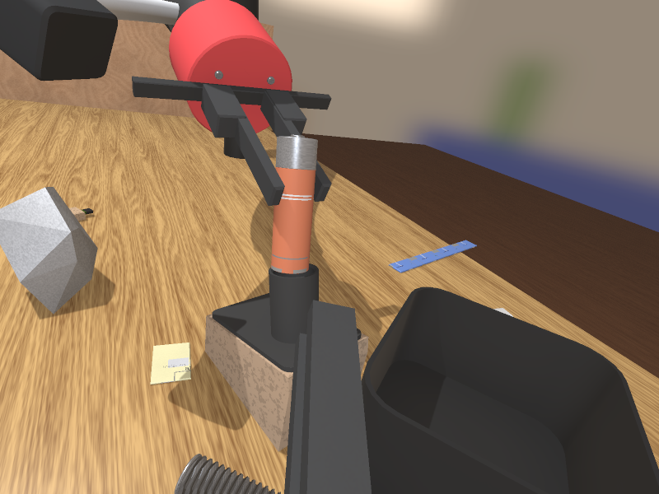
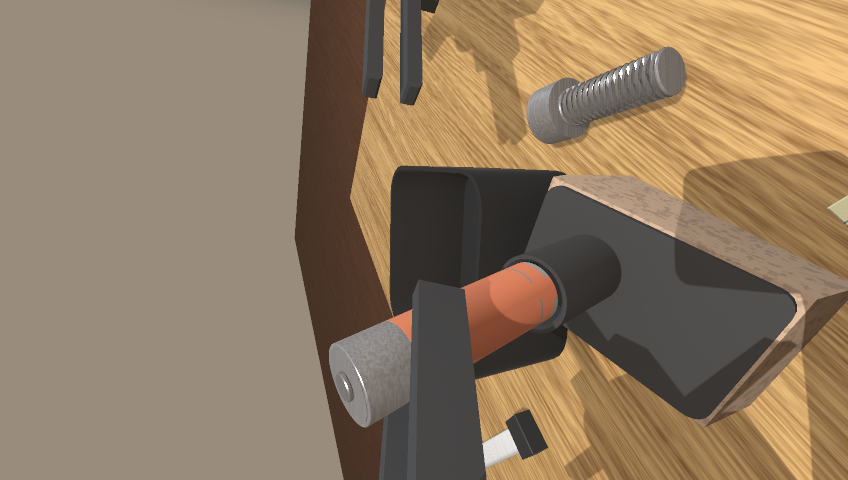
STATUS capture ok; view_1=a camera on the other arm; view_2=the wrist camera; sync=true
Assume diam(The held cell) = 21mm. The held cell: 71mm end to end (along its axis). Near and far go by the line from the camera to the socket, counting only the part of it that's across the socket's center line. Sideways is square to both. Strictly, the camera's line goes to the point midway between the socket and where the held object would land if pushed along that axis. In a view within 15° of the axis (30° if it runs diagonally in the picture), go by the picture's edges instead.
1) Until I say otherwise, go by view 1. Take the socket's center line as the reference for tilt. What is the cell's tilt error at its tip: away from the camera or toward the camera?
The tip is off by 2° toward the camera.
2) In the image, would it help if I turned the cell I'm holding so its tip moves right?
Yes
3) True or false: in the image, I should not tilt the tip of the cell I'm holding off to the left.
True
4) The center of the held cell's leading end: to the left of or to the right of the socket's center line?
Left
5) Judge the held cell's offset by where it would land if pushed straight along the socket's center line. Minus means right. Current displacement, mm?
2.1 mm
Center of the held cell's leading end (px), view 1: (289, 268)
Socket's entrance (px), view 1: (293, 269)
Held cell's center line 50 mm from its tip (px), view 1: (295, 177)
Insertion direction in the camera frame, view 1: [0.00, 0.96, 0.27]
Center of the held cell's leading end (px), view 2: (531, 291)
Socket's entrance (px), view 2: (529, 294)
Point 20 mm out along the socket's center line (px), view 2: (492, 312)
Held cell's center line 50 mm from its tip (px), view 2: (414, 351)
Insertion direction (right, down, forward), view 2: [0.77, -0.19, 0.61]
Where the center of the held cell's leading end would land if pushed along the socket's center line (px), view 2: (533, 290)
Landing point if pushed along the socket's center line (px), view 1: (289, 270)
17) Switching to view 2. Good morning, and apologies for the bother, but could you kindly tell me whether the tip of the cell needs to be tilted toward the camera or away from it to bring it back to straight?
Away
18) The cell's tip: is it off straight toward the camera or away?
Toward, by 5°.
